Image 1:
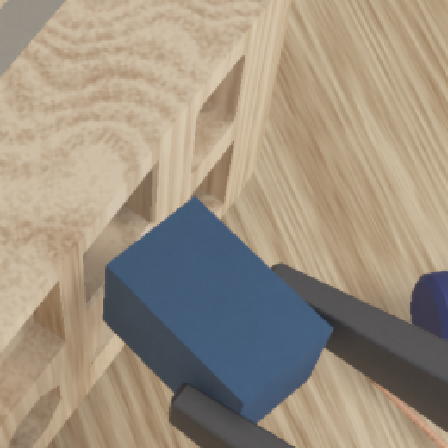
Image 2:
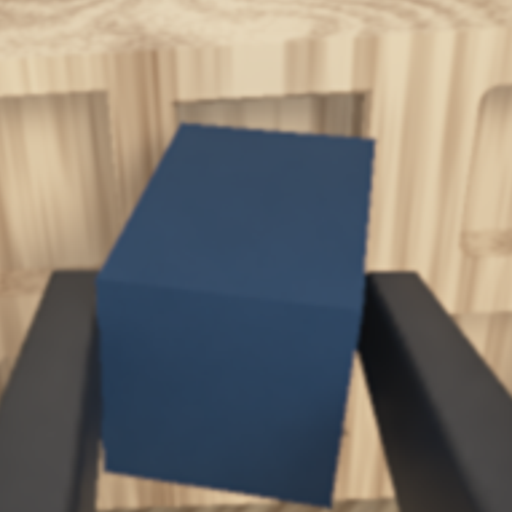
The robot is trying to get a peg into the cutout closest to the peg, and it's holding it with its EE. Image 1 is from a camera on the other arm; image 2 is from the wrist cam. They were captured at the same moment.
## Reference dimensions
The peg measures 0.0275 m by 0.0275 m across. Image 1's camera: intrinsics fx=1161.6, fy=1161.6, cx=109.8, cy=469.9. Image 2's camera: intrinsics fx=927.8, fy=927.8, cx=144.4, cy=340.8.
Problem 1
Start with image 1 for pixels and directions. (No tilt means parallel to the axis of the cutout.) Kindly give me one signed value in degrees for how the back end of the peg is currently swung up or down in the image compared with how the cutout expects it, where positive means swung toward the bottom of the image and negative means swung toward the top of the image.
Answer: +12°
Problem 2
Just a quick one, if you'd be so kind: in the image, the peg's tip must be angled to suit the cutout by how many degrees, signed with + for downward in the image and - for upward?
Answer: +12°
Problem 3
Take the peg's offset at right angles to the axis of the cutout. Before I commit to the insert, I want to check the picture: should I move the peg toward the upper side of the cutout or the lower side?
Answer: Move it toward the upper side in the picture.
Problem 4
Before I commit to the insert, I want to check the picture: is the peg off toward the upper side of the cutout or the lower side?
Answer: It's off toward the lower side in the picture.
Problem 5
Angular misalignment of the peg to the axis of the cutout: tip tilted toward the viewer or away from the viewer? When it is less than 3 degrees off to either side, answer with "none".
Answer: Away
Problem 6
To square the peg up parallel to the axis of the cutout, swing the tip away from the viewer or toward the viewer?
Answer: Toward
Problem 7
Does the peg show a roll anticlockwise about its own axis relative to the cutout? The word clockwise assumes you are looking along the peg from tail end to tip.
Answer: No
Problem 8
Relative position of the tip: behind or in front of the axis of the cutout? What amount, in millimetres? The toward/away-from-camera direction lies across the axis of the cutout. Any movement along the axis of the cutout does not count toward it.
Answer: 1 mm behind
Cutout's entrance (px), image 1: (121,238)
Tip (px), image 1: (147,260)
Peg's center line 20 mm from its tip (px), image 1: (204,317)
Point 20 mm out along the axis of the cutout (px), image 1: (190,282)
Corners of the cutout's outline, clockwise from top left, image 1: (156,164), (153,224), (88,307), (85,254)
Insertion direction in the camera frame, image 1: [-0.81, -0.55, 0.18]
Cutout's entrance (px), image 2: (268,188)
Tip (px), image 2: (269,218)
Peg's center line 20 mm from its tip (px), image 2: (250,286)
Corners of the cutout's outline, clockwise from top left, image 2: (174,107), (365,95), (354,262), (183,271)
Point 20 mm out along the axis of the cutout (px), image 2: (283,250)
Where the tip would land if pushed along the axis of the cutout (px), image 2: (264,194)
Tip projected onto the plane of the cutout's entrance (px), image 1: (119,242)
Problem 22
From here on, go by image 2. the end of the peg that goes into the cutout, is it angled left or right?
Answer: right
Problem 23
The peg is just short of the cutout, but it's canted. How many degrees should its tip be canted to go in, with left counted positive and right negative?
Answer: +12°
